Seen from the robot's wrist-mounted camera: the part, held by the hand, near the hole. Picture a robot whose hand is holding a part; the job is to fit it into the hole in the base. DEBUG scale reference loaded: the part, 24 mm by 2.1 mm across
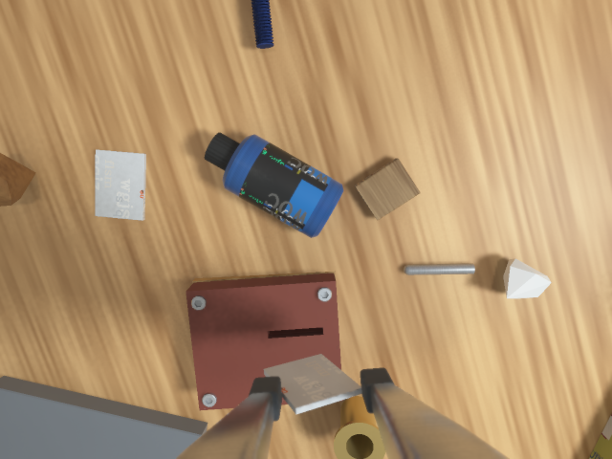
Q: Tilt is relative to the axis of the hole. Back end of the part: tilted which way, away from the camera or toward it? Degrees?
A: Toward the camera, 3°
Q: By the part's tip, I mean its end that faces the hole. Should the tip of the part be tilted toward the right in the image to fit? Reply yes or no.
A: yes
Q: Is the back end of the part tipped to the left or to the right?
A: right
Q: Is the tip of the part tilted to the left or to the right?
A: The tip is tilted to the left.
